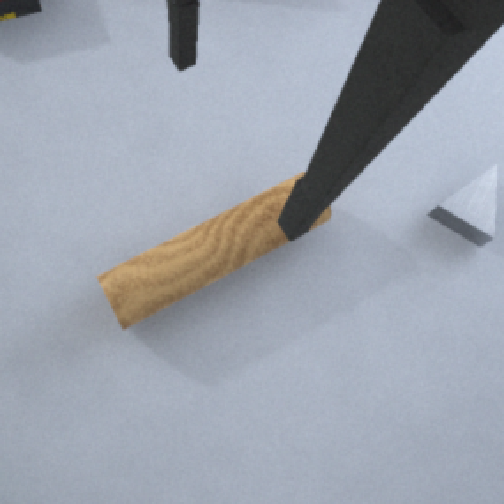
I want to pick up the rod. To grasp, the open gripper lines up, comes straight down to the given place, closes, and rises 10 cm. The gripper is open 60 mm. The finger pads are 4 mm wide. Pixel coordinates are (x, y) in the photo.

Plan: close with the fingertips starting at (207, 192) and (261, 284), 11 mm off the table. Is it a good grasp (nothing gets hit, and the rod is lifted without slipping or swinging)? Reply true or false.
true
